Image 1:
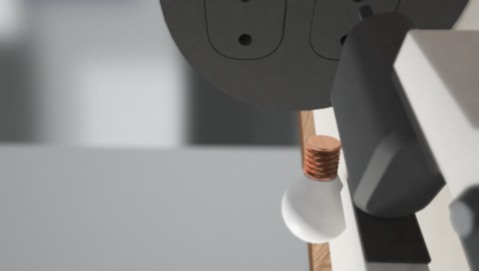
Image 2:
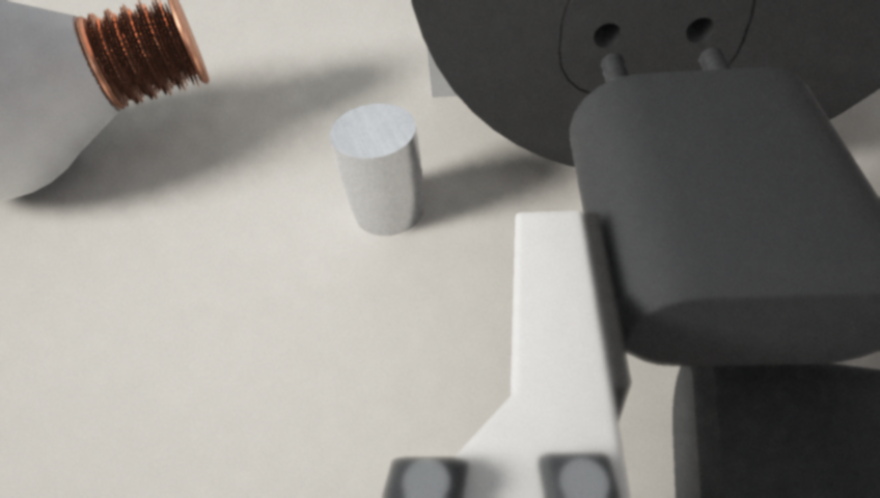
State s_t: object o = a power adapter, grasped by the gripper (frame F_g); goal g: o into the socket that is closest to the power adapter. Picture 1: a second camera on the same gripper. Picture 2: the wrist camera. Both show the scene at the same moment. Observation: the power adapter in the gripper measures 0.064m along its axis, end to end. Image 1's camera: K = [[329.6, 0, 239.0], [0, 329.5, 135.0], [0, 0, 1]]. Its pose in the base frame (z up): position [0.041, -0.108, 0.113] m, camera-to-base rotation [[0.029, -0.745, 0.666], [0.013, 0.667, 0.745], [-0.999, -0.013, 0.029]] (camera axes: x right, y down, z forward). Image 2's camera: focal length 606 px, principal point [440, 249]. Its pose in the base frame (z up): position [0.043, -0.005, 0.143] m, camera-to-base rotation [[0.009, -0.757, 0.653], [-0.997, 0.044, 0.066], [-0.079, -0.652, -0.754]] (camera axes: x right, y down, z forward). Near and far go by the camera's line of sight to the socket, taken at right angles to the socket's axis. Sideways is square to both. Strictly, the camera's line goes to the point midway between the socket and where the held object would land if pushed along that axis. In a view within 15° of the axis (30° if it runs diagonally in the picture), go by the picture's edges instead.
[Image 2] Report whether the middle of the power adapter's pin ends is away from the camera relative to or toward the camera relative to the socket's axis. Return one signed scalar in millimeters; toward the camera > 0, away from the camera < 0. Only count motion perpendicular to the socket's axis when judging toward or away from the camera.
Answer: 0

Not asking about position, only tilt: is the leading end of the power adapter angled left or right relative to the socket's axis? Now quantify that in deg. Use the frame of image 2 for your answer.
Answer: 0°

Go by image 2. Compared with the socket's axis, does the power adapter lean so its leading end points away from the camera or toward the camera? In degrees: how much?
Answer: 0°

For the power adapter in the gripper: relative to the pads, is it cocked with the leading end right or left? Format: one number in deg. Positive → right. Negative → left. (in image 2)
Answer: 0
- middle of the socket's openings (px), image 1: [352, 19]
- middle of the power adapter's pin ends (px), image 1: [357, 34]
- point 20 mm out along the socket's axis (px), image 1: [364, 49]
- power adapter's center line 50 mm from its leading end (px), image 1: [395, 137]
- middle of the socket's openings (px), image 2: [653, 33]
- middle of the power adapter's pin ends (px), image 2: [660, 58]
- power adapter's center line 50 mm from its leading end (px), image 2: [734, 248]
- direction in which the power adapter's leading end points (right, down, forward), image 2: [0.02, -0.76, 0.65]
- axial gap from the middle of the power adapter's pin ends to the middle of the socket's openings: 10 mm
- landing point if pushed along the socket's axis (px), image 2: [650, 32]
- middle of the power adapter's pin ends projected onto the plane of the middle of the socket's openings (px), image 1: [352, 20]
